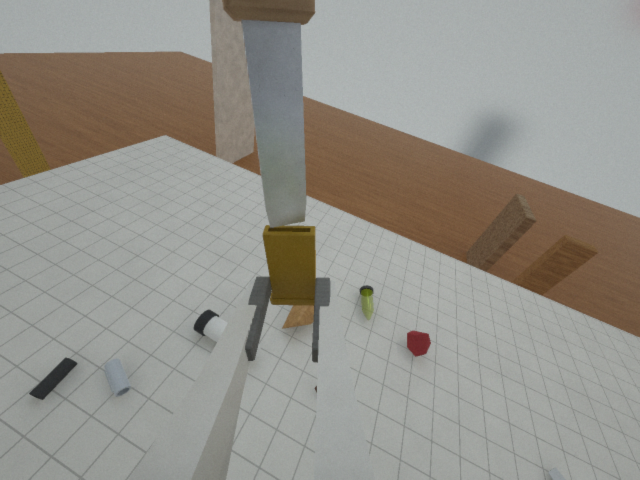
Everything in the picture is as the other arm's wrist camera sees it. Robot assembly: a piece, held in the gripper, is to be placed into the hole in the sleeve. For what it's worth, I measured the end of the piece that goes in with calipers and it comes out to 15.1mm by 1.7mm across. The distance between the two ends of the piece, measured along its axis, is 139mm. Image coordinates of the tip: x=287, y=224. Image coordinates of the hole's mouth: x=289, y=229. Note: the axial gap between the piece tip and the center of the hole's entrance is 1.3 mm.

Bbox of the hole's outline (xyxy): [267, 227, 310, 232]
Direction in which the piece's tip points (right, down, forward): [0.00, 0.84, 0.55]
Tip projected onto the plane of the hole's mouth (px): x=287, y=226
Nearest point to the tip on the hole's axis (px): x=289, y=226

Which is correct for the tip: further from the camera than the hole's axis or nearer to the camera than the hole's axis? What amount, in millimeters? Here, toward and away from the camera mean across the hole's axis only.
Further, 2 mm

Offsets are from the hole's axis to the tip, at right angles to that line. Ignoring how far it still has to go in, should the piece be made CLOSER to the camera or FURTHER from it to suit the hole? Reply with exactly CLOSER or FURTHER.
CLOSER

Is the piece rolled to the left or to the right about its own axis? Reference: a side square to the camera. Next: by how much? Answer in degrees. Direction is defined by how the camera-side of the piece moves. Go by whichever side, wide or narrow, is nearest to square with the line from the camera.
Right, 13 deg

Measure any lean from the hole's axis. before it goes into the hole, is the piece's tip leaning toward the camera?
yes

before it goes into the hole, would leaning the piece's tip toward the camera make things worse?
yes

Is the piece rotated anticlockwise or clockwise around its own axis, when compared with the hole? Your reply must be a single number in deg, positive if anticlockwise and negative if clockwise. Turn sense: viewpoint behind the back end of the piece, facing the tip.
23

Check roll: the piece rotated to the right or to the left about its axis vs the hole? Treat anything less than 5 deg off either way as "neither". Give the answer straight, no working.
Right

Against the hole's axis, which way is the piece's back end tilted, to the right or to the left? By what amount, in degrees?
Right, 1 deg
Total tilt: 5 deg
